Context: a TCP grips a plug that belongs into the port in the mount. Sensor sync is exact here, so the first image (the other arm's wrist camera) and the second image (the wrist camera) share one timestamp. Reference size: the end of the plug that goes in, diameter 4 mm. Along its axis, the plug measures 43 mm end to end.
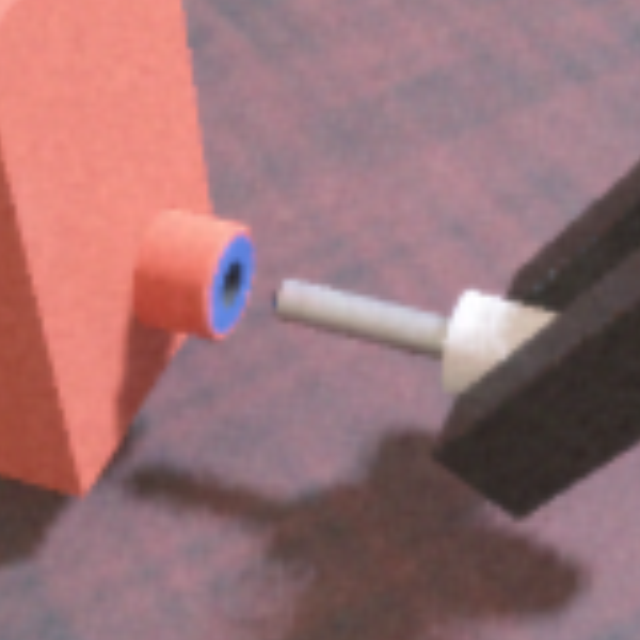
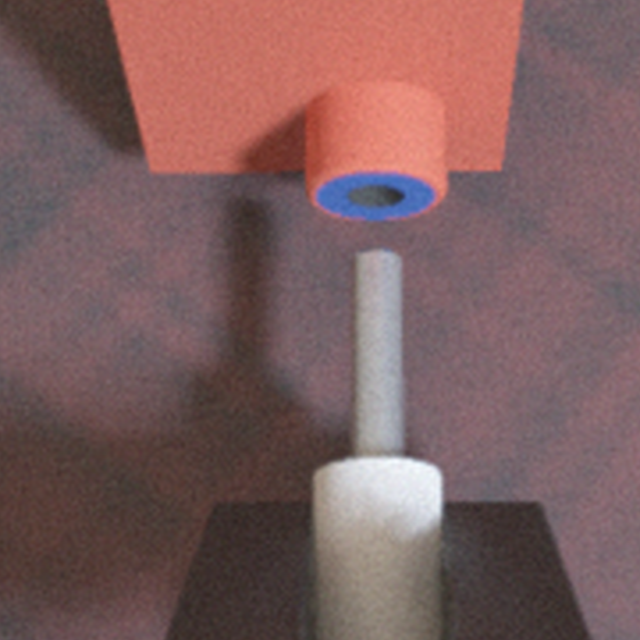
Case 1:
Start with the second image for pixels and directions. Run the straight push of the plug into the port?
Yes. It's lined up and straight, so slide it straight in.
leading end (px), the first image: (278, 298)
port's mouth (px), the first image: (231, 284)
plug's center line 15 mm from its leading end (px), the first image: (428, 335)
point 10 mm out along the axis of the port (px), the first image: (329, 308)
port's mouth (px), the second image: (375, 196)
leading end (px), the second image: (376, 253)
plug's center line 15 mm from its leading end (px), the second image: (377, 437)
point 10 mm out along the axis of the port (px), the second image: (376, 314)
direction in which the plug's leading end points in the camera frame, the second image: [-0.01, -0.90, 0.43]
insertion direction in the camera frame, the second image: [0.00, -0.90, 0.43]
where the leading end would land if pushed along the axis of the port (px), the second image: (375, 197)
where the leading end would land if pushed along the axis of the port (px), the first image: (232, 286)
